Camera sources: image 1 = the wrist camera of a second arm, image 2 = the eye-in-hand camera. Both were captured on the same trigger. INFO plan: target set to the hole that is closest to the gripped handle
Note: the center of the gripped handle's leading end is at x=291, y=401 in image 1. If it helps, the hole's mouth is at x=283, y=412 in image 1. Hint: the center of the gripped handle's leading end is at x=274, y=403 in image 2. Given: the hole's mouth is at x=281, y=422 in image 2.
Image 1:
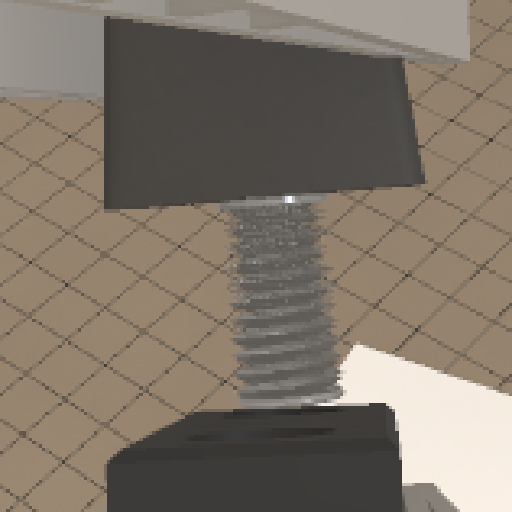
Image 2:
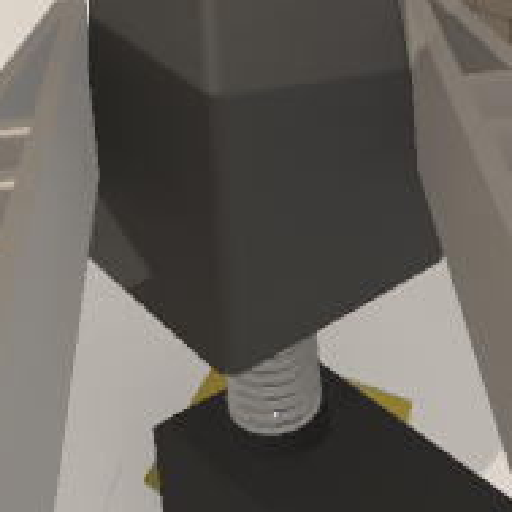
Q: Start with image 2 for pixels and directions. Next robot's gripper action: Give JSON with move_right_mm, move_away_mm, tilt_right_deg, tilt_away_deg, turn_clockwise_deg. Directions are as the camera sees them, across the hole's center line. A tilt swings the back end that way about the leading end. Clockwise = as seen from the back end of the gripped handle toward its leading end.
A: {"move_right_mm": 0.5, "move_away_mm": -2.0, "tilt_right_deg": 0, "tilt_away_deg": 5, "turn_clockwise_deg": 0}
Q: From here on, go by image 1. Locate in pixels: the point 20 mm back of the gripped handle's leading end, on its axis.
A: x=271, y=179
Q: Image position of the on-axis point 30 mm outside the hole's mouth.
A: x=268, y=76
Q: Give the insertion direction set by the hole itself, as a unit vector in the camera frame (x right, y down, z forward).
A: [0.05, 1.00, -0.01]
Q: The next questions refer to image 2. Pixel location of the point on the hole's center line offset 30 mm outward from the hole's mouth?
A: x=259, y=154
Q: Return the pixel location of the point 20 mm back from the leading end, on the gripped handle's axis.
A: x=261, y=238
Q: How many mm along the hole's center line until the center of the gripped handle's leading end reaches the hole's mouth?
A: 1 mm
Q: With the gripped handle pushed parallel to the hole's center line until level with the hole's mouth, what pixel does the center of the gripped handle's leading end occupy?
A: x=275, y=410
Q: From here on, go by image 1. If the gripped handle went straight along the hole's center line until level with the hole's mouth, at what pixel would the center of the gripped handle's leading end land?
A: x=292, y=410
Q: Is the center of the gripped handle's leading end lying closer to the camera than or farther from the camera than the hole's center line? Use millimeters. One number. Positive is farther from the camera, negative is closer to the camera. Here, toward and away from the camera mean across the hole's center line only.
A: 2
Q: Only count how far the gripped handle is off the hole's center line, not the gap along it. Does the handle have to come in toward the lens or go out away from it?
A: in
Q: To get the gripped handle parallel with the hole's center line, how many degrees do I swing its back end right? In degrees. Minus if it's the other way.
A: 3
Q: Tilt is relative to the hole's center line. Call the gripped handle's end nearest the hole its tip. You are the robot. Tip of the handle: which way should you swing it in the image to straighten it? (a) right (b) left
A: b
